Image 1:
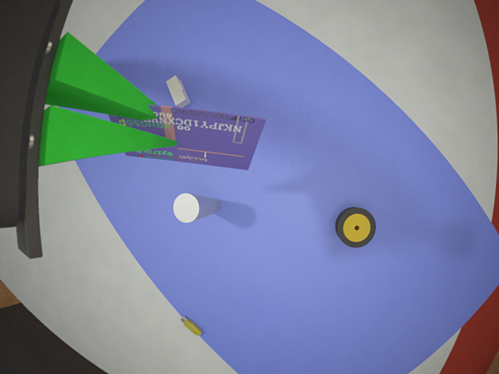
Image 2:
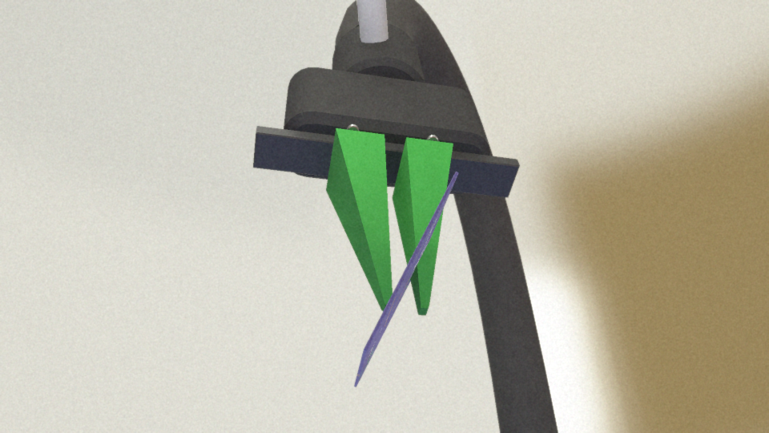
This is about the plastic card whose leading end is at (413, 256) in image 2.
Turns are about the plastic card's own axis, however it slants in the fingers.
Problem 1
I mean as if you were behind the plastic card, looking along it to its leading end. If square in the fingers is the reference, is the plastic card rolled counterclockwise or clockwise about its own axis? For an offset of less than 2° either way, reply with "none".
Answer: Counterclockwise

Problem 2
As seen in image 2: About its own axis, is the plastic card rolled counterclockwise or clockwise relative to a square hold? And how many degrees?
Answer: 24° clockwise
